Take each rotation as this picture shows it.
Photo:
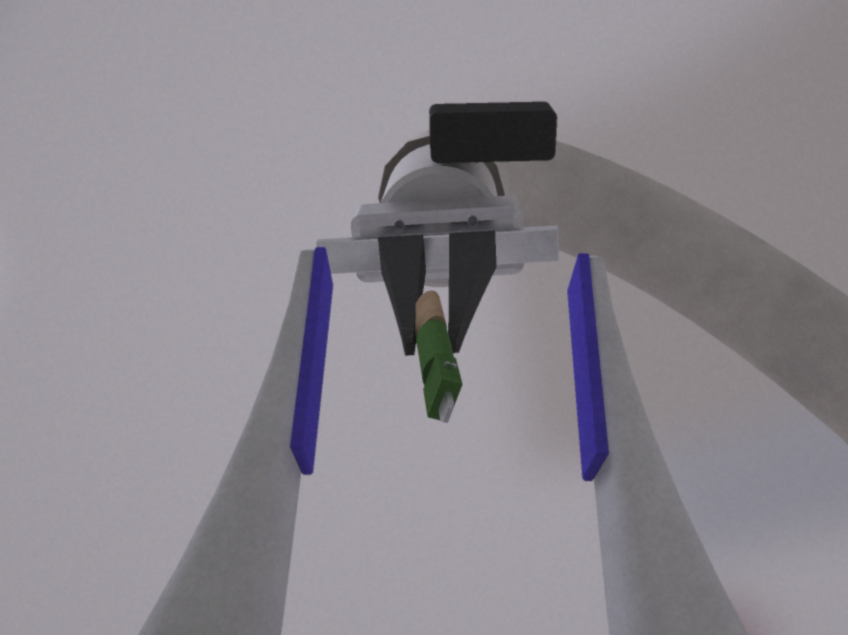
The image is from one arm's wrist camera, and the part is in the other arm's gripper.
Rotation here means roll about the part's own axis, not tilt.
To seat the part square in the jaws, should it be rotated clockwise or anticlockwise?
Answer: anticlockwise
